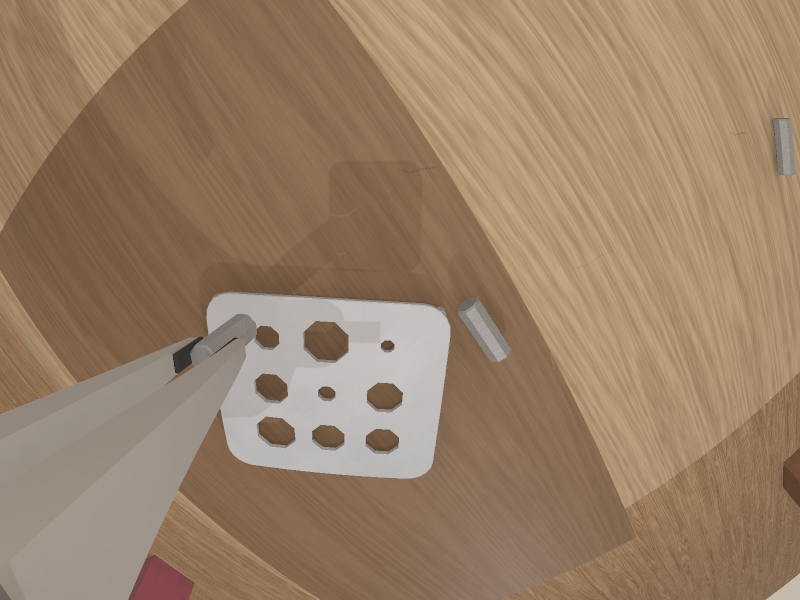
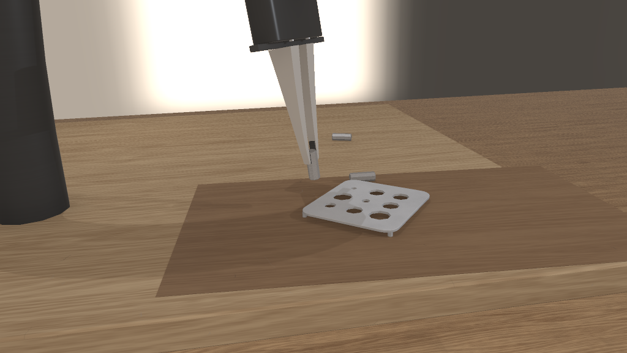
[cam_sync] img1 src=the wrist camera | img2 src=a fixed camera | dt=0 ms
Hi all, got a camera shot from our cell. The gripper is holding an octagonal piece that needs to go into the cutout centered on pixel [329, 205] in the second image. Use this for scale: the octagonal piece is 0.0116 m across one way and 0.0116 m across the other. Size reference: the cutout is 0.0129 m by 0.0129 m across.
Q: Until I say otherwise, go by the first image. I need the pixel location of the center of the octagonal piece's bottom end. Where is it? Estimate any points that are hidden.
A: (244, 326)

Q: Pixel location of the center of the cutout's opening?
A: (266, 338)

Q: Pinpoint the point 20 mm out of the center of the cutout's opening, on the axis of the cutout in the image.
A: (254, 357)

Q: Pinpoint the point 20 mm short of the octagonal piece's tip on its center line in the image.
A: (220, 346)

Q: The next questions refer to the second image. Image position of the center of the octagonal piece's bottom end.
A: (314, 178)

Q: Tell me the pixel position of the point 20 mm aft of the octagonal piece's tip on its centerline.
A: (312, 161)

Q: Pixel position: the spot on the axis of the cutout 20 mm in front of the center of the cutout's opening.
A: (329, 188)

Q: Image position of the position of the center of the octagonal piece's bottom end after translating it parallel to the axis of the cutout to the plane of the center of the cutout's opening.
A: (315, 201)

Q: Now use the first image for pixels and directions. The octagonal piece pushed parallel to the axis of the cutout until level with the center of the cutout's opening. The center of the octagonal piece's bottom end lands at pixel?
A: (264, 301)

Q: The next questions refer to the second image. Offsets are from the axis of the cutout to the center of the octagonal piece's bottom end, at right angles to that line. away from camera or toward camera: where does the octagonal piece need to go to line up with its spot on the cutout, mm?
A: toward camera, 9.9 mm

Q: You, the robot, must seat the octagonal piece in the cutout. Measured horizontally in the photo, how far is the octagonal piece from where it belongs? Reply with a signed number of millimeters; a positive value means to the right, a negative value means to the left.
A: -16.2 mm

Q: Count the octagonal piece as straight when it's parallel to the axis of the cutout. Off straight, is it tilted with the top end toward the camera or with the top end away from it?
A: Top toward

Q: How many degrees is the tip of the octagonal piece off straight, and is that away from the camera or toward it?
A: 5.6°, away from the camera

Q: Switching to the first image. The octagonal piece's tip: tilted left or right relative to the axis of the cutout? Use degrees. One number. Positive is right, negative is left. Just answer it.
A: 7.7

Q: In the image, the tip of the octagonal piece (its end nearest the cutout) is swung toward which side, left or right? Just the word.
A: right
